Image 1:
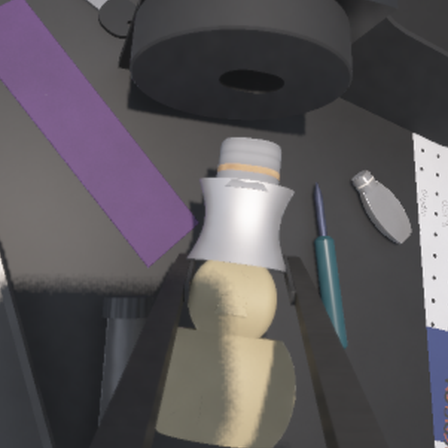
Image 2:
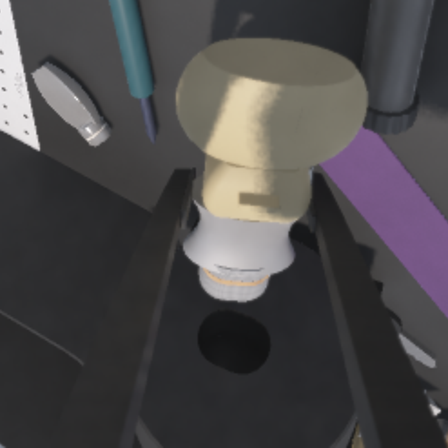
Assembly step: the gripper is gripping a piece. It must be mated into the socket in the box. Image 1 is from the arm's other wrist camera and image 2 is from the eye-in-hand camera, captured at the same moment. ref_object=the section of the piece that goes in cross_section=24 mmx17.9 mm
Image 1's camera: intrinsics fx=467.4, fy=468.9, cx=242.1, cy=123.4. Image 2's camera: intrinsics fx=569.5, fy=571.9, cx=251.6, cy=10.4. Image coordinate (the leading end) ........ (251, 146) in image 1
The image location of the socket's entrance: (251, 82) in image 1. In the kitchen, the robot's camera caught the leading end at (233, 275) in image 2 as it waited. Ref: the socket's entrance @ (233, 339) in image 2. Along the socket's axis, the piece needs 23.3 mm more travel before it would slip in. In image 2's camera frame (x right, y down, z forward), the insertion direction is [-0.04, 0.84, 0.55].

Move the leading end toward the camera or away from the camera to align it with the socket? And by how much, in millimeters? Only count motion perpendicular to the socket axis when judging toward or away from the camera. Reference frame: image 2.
Toward, 9.5 mm

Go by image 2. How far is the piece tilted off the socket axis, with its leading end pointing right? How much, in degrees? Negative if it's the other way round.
-6

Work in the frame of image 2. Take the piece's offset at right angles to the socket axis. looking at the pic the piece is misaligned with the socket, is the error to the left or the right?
to the left

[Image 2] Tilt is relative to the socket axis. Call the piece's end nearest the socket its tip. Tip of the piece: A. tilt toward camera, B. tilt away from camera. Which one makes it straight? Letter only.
A

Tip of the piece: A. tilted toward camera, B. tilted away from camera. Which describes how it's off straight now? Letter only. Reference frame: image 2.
B

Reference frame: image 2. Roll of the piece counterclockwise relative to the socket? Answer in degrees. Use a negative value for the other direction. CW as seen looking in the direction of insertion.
20

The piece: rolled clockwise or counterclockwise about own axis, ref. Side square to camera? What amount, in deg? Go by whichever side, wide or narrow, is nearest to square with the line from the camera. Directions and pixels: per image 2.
Counterclockwise, 10°

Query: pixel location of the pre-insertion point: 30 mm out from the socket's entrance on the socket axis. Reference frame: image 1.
(250, 156)

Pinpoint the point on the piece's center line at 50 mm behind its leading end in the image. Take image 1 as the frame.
(235, 277)

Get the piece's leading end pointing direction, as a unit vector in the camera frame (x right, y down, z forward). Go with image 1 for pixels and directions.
[0.13, -0.92, 0.38]

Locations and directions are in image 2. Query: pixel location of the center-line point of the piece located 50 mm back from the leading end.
(253, 185)

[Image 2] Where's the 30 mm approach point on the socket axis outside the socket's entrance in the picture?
(235, 291)

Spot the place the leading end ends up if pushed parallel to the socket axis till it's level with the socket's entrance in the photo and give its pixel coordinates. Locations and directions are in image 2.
(232, 313)

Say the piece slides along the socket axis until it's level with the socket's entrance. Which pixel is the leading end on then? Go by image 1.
(253, 91)

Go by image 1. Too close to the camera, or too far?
Too far.

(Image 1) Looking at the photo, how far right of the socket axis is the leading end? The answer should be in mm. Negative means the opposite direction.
0.6

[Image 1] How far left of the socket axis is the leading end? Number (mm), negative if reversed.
-0.6
